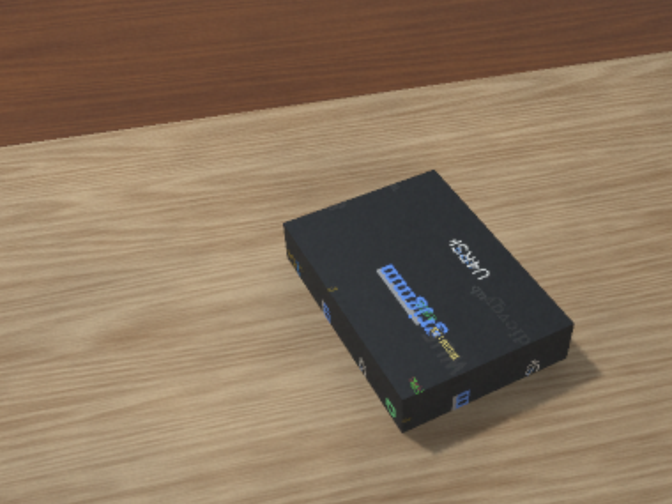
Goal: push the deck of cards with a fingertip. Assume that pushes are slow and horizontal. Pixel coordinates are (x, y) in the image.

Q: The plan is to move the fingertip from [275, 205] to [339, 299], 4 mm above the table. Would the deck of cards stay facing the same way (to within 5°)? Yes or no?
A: No
